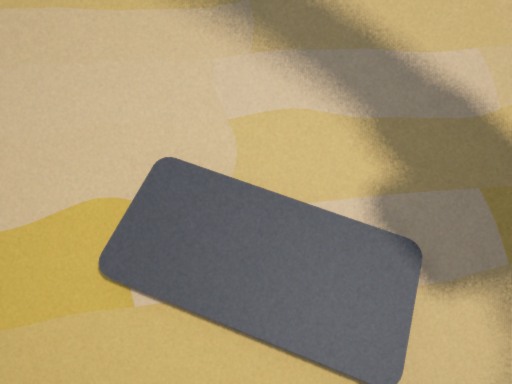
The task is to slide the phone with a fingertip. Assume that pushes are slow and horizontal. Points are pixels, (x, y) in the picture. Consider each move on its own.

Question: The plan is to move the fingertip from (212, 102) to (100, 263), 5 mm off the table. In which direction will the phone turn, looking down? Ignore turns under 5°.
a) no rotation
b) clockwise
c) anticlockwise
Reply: c

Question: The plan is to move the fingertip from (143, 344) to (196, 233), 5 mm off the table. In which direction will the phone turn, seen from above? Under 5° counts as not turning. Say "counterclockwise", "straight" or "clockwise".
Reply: clockwise

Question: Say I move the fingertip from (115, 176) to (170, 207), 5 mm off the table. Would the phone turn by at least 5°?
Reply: No
